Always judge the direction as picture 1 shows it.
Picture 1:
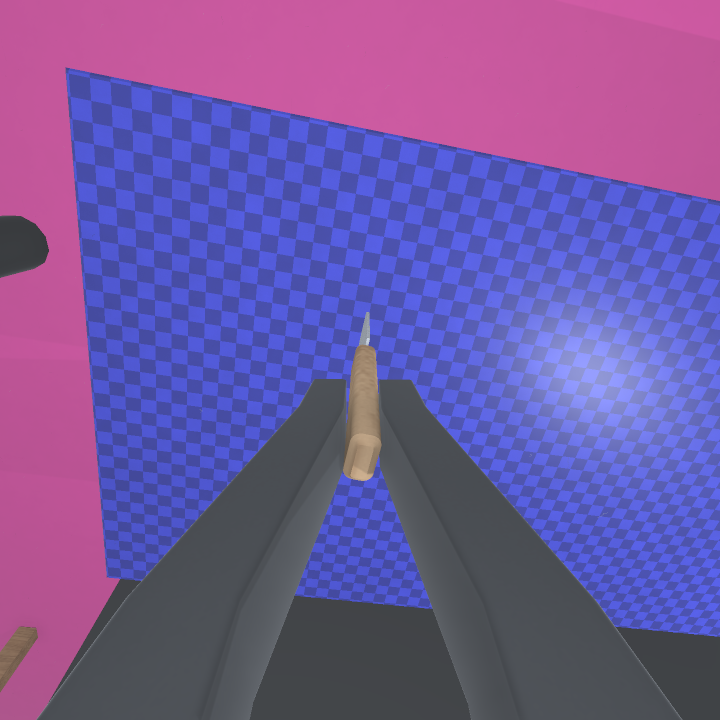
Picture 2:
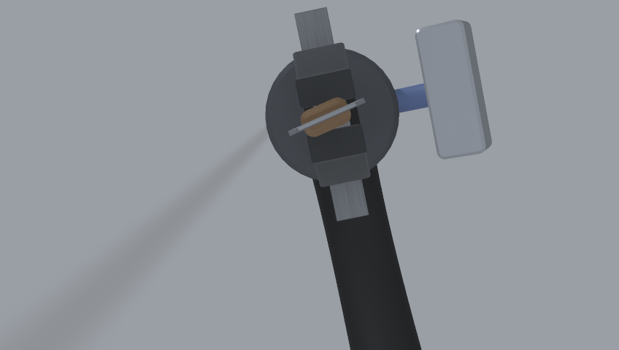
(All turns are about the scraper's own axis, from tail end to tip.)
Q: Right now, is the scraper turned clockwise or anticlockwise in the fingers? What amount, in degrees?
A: 12° clockwise

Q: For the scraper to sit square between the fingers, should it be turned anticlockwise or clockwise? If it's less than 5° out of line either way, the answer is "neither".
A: Anticlockwise

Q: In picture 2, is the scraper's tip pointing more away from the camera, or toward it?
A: Toward
